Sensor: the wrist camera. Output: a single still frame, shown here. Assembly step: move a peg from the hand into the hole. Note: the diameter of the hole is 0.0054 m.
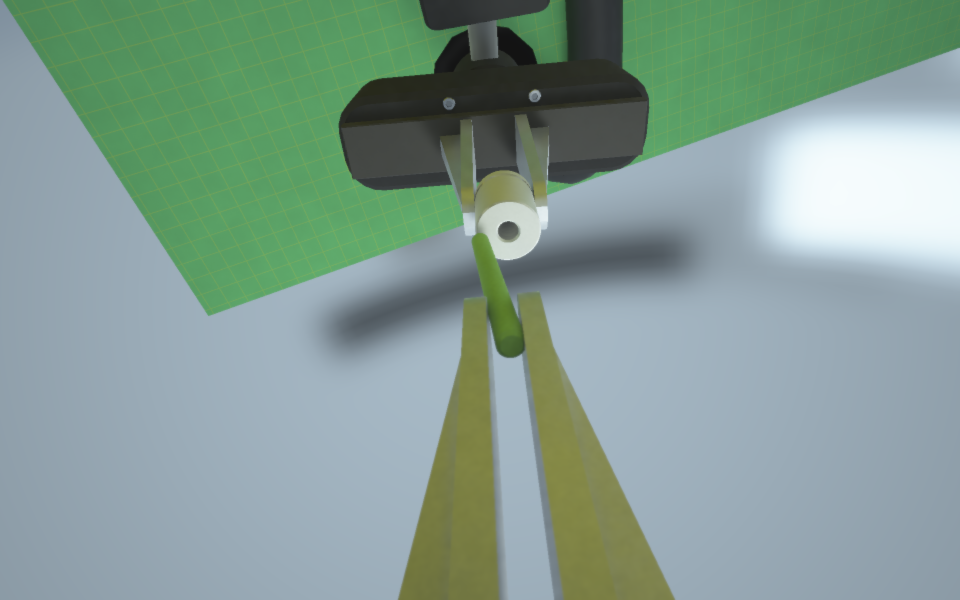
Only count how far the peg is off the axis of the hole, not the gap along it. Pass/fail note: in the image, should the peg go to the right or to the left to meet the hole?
To the right

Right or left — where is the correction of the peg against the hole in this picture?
Right

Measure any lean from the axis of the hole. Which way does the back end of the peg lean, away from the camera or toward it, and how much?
Toward the camera, 13 degrees.

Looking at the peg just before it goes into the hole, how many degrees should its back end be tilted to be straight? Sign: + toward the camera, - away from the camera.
-13°

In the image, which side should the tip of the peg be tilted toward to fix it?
Right

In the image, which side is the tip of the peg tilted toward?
Left

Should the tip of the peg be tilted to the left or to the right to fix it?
The tip should be tilted to the right.

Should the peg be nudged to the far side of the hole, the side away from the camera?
No

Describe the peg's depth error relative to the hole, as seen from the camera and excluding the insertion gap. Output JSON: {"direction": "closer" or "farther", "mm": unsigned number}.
{"direction": "farther", "mm": 1.4}
